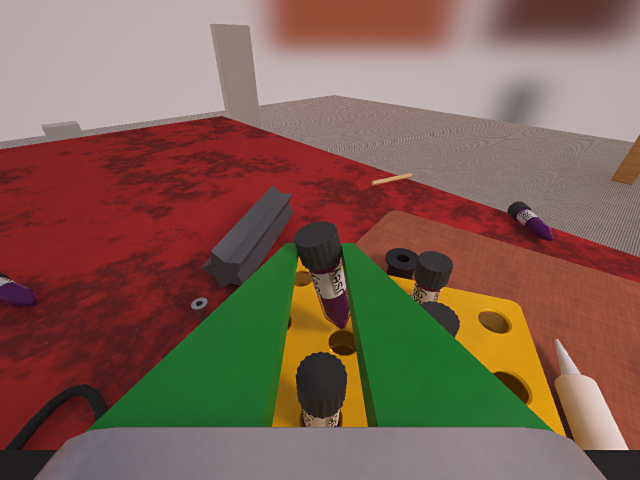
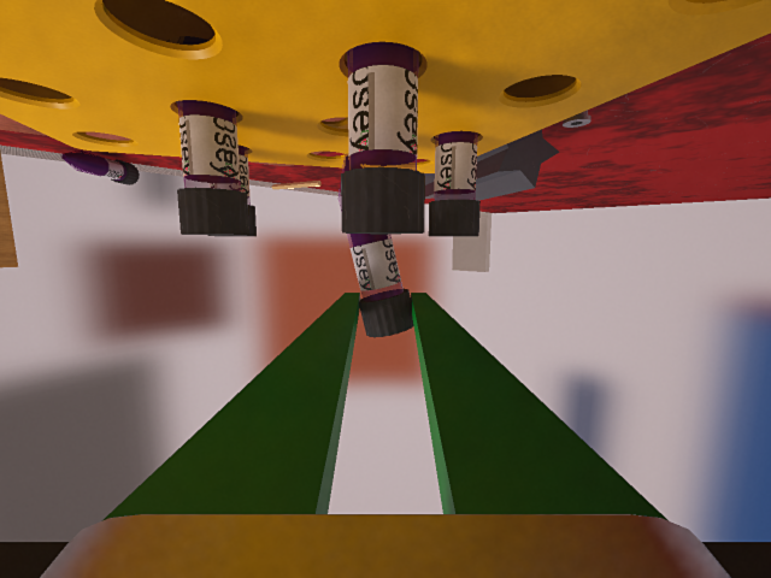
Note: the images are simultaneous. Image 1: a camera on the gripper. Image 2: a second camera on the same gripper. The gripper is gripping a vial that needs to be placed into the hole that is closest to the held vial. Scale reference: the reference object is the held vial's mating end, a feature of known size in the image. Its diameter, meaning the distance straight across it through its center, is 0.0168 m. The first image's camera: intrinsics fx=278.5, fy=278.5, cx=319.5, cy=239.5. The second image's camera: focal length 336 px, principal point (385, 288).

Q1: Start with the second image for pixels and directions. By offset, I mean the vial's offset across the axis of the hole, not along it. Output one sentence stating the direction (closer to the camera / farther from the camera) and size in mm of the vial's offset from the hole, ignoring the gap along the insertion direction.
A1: The vial is 3.9 mm farther from the camera.
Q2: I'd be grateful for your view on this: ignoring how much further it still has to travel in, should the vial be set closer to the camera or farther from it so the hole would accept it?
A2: closer
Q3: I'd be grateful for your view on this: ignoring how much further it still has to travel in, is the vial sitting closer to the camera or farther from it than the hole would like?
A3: farther
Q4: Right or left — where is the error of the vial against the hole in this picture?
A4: Right
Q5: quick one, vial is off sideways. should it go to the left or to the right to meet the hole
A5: to the left
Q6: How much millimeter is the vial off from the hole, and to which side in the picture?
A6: 1.2 mm to the right
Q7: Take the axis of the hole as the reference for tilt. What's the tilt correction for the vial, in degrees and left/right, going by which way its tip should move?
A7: 13° right
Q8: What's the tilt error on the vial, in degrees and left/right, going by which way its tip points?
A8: 13° left
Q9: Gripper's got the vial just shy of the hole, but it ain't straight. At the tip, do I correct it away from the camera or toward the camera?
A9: Toward
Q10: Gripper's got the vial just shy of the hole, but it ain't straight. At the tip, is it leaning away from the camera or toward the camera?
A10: Away
